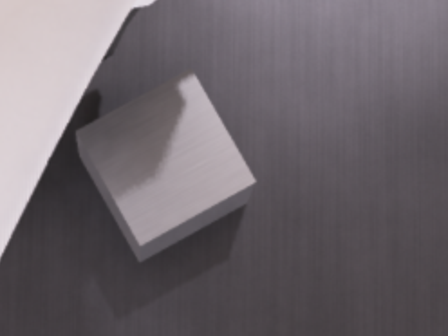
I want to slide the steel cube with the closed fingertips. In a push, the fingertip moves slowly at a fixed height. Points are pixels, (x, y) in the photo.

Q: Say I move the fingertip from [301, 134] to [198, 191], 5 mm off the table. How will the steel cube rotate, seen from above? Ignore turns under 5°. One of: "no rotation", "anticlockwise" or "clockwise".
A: clockwise
